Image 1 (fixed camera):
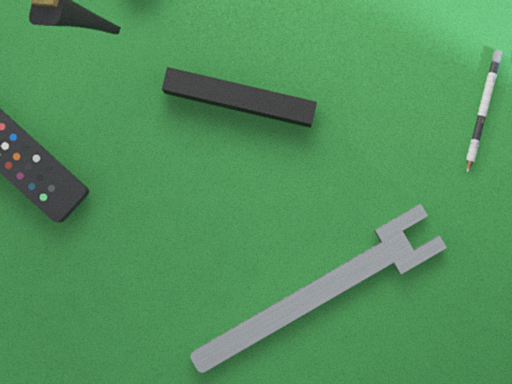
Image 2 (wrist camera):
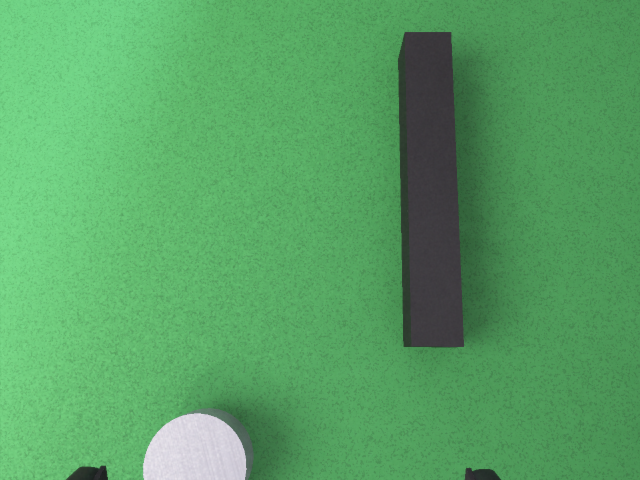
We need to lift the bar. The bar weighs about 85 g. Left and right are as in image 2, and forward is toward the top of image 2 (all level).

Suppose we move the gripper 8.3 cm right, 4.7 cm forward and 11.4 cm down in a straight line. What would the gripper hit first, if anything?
Nothing
